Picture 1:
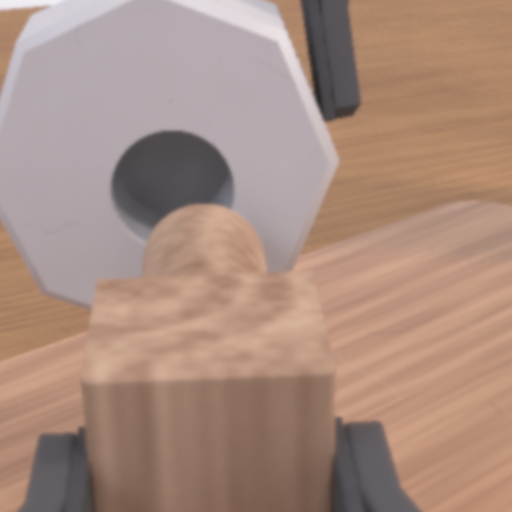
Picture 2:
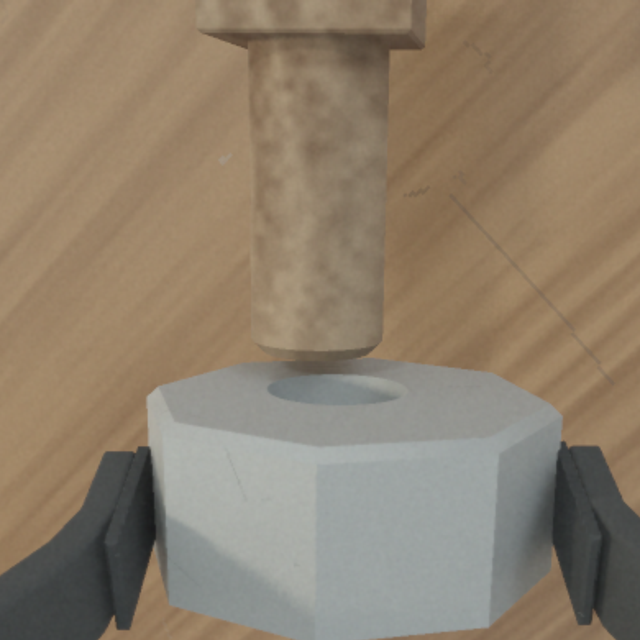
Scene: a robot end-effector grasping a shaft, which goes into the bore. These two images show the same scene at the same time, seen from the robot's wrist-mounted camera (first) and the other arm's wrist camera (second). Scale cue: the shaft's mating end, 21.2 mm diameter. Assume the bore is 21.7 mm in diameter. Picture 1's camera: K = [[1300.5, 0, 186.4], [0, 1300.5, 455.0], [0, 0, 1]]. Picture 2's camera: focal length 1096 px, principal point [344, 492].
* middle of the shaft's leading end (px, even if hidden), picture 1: [203, 259]
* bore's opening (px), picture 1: [172, 192]
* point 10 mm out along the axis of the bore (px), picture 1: [171, 210]
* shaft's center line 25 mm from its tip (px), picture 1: [205, 313]
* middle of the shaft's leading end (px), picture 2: [317, 350]
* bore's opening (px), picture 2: [337, 388]
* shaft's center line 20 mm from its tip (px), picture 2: [317, 224]
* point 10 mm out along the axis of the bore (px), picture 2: [338, 323]
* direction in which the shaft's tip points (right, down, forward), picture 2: [-0.01, 0.95, 0.31]
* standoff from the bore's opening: 3.6 mm
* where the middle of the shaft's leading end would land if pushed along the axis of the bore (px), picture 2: [316, 372]
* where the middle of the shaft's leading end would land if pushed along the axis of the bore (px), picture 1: [203, 252]

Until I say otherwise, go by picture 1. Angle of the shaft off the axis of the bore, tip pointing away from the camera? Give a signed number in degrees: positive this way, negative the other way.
0

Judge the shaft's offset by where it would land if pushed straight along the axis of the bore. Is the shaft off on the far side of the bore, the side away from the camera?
Yes

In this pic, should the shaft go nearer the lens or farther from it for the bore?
Nearer

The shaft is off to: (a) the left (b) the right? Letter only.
b

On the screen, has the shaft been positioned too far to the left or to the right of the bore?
It has been positioned too far to the right.
